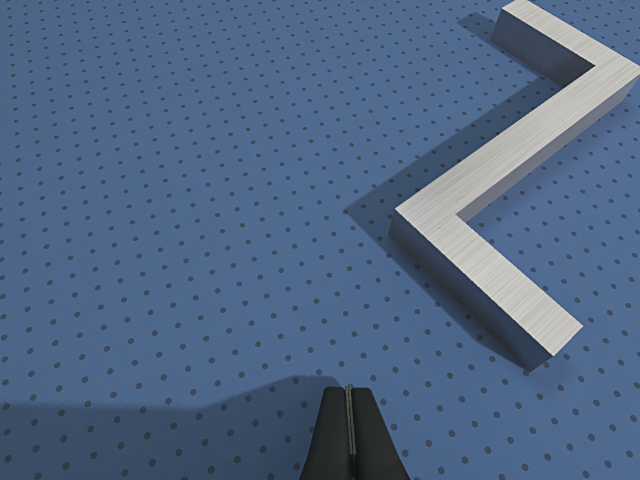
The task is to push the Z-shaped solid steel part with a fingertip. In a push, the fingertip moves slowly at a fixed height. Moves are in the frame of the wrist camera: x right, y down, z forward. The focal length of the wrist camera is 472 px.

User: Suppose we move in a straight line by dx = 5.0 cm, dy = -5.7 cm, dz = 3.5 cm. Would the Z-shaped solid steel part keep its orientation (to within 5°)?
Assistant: Yes.
